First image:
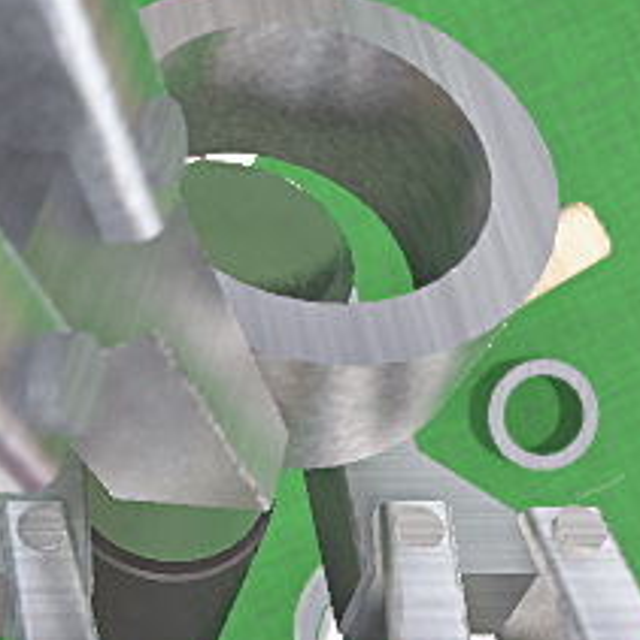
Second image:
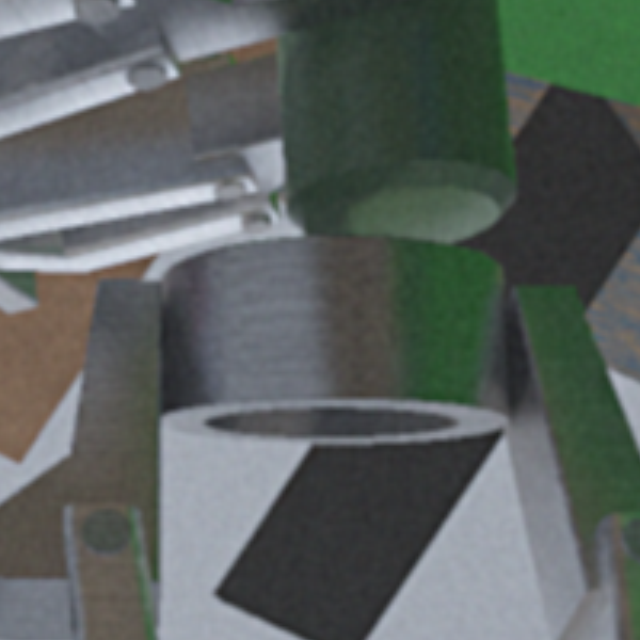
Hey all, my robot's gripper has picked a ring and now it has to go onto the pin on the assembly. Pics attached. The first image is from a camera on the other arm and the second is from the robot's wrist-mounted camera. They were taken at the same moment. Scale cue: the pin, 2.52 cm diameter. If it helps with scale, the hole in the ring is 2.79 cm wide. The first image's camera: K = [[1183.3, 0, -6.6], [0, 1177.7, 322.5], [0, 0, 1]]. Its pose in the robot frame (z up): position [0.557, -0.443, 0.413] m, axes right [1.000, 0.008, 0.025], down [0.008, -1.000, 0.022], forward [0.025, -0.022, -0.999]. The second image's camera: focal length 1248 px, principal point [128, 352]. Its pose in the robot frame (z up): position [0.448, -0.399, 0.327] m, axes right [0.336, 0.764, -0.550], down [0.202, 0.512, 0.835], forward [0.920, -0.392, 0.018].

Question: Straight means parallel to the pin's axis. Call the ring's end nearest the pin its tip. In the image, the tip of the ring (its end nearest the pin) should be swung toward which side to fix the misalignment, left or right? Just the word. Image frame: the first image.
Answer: right
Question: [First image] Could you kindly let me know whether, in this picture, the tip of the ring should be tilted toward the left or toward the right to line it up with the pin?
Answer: The tip should be tilted toward the right.
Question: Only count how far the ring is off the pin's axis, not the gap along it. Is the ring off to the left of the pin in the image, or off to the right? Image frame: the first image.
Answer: It's off to the right.
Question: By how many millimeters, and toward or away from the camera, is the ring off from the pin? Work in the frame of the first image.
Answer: 7.8 mm toward the camera.
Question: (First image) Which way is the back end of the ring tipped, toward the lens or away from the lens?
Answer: Toward the lens
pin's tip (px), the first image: [225, 241]
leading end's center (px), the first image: [255, 275]
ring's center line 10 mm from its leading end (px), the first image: [285, 203]
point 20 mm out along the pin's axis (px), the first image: [265, 84]
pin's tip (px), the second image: [400, 221]
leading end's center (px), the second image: [327, 279]
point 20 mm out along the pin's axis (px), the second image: [412, 398]
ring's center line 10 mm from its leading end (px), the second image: [328, 367]
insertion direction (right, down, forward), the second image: [-0.02, -0.97, 0.24]
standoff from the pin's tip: 0.55 cm
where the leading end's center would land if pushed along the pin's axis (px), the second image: [325, 233]
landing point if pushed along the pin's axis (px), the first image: [244, 312]
